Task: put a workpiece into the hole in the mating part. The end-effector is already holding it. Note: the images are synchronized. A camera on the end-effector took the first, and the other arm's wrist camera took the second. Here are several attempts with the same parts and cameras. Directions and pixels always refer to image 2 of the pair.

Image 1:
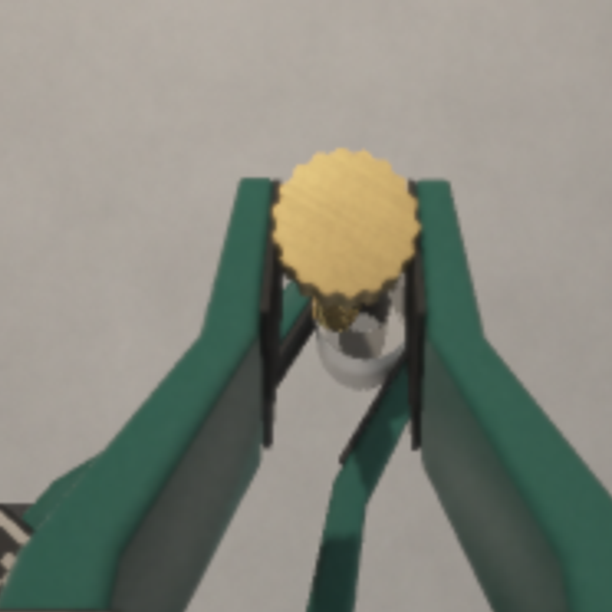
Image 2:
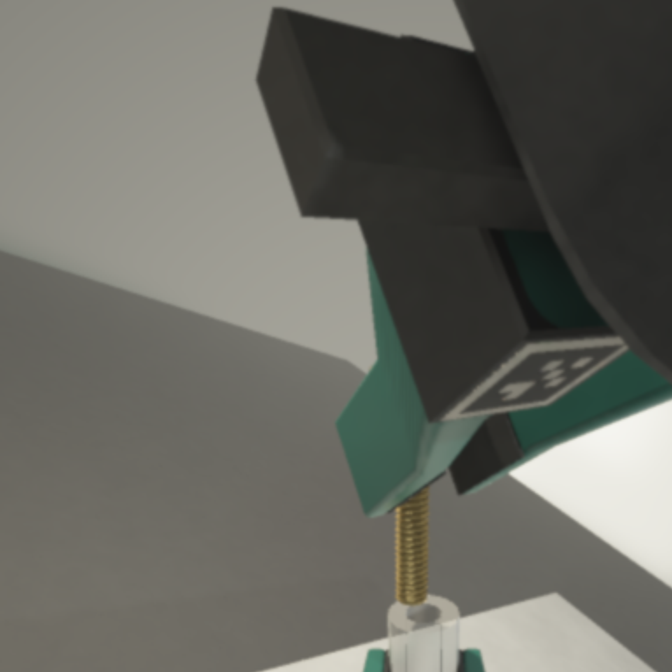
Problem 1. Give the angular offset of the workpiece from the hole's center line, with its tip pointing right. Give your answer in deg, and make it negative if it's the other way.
-1.3

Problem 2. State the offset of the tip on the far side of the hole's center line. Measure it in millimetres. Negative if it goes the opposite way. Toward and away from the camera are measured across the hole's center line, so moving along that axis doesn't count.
-4.7

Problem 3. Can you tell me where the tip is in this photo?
[411, 598]

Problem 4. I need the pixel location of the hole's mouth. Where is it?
[423, 613]

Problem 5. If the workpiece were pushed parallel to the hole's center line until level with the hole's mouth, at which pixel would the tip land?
[412, 623]

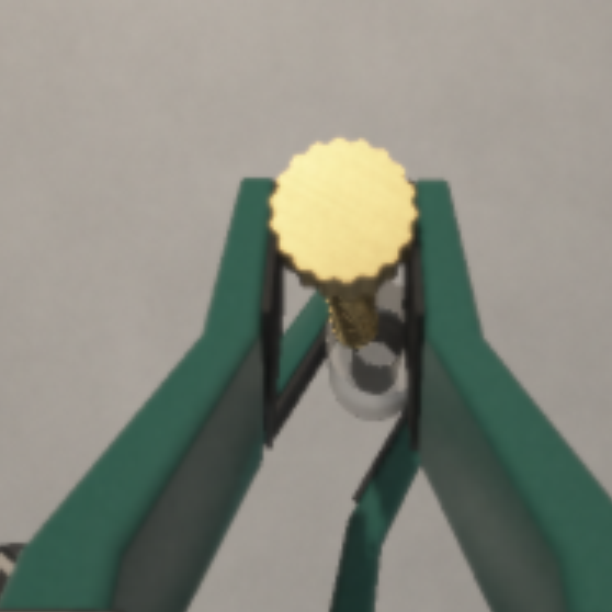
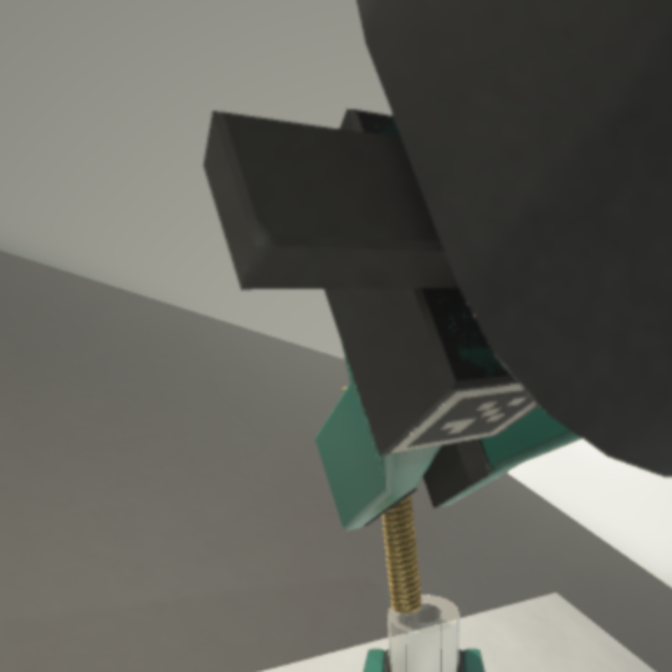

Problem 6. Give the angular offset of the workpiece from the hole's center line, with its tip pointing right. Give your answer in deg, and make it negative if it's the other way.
+4.3

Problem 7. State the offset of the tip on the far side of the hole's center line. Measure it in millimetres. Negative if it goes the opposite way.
-1.3

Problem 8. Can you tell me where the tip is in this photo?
[407, 606]

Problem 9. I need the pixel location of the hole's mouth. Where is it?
[423, 613]

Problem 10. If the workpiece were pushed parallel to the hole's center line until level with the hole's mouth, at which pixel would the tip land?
[407, 616]

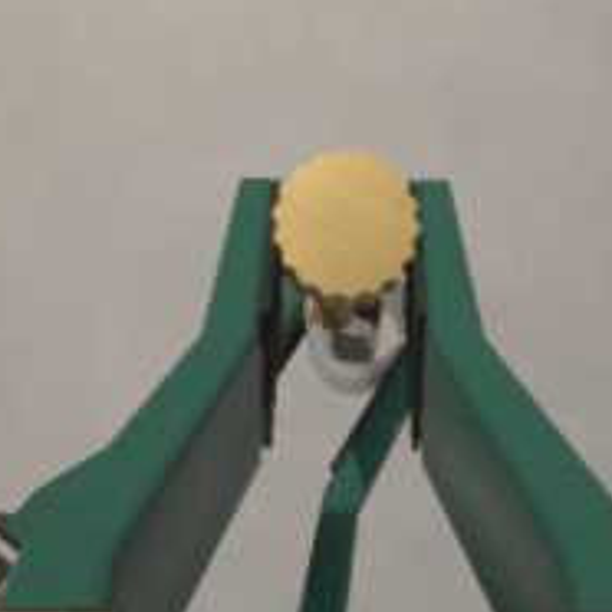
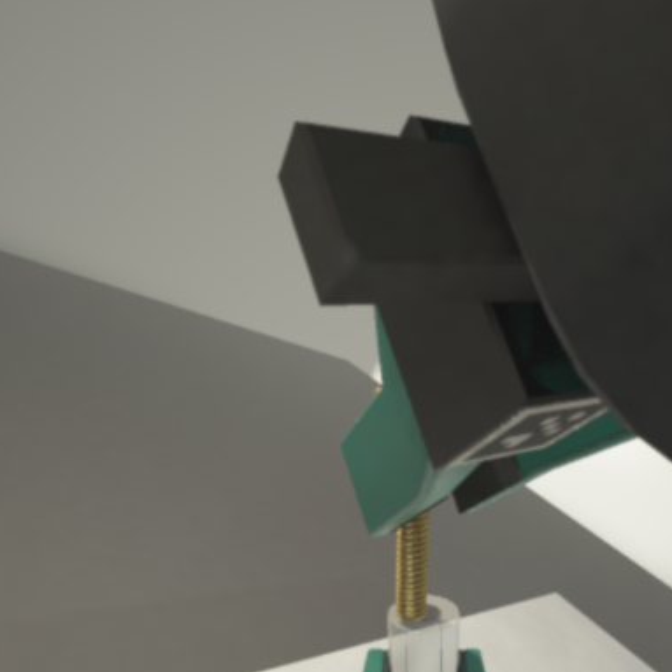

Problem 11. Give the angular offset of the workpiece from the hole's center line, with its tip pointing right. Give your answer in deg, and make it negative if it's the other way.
-2.2

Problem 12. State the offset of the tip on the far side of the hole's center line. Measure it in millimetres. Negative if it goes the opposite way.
-2.7

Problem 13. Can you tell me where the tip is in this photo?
[410, 613]

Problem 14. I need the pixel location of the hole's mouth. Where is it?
[423, 613]

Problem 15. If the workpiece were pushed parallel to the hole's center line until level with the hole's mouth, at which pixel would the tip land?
[411, 618]

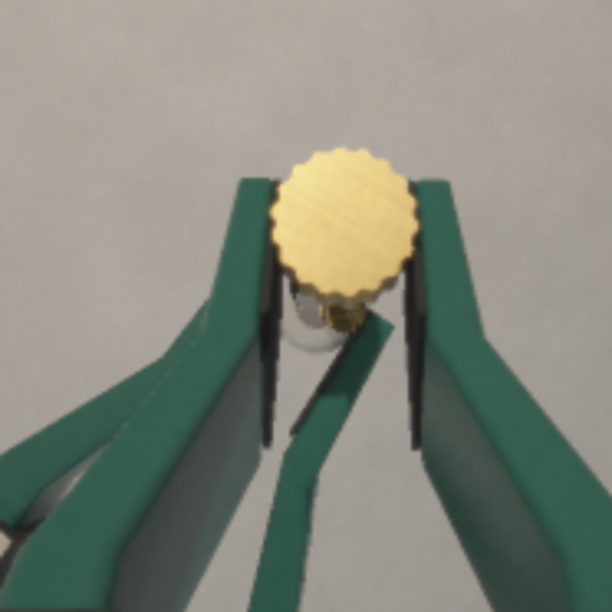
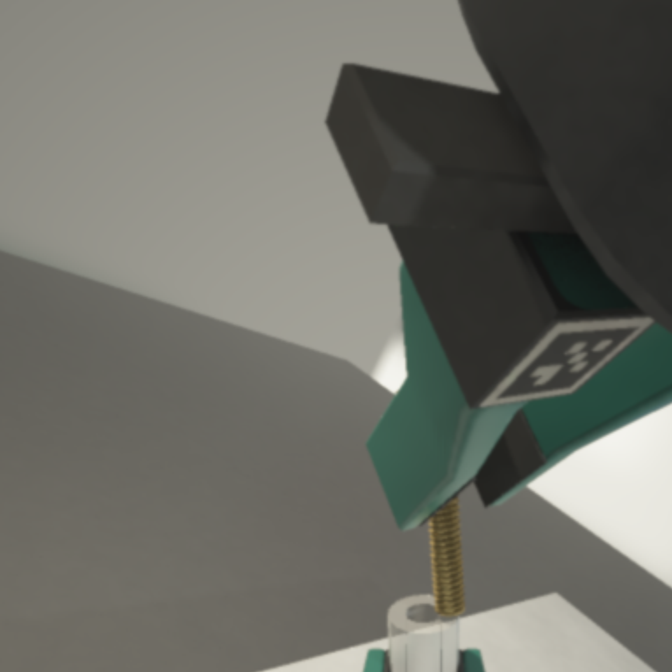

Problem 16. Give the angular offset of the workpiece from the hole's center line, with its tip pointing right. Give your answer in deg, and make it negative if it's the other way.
+3.6

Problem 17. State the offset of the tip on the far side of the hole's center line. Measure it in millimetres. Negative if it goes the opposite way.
-0.9

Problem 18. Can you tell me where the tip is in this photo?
[450, 609]

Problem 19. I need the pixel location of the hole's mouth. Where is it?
[423, 613]

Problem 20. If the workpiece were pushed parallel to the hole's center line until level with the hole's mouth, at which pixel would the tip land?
[449, 615]

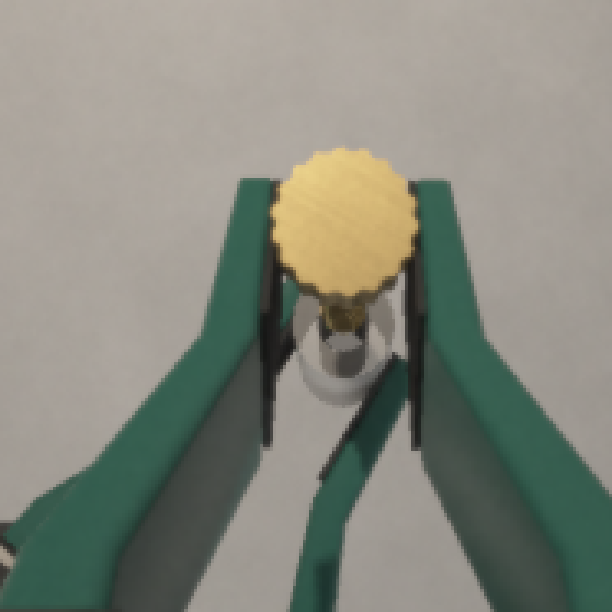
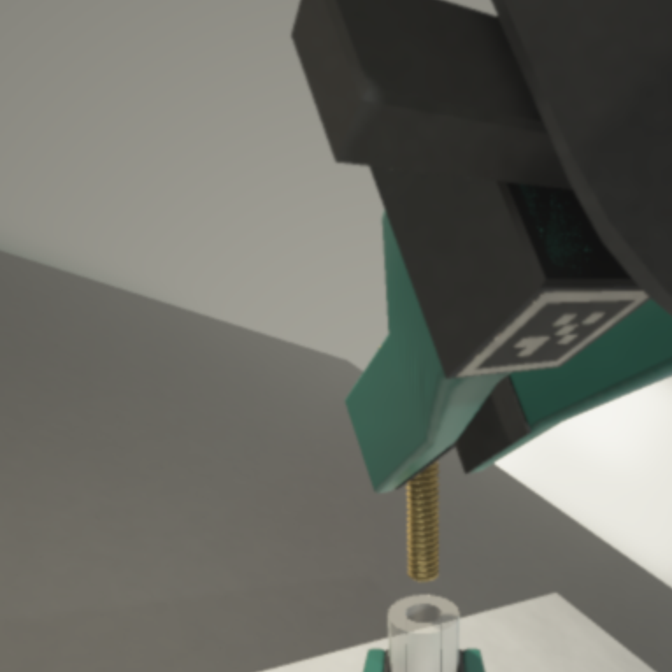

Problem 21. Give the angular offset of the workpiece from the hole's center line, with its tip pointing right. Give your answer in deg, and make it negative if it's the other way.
0.0

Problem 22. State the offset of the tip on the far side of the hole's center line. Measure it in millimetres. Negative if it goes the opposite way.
0.0

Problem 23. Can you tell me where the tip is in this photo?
[423, 574]

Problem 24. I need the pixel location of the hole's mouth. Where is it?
[423, 613]

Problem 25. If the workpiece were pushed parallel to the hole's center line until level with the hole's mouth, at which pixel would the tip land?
[423, 613]

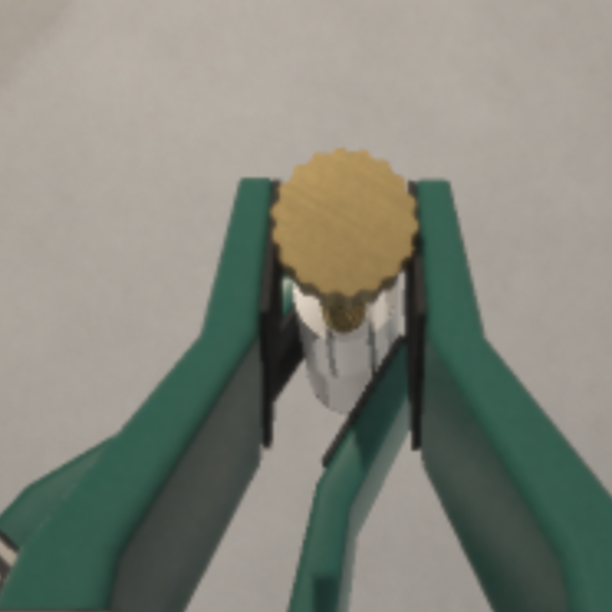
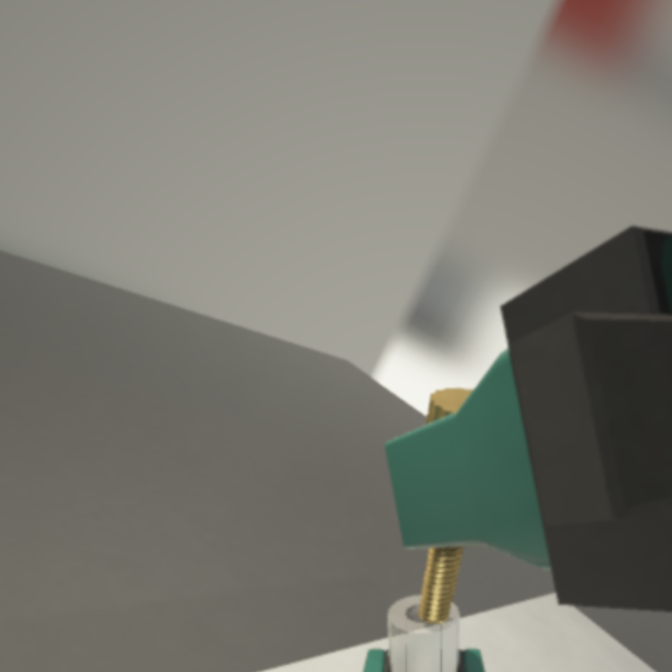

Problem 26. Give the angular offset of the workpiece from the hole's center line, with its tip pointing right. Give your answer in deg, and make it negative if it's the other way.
-8.8

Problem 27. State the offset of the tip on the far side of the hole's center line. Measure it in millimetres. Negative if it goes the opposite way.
-3.9

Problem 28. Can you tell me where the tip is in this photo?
[433, 614]

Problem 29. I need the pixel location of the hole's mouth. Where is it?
[423, 613]

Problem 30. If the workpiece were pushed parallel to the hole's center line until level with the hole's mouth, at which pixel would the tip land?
[433, 621]
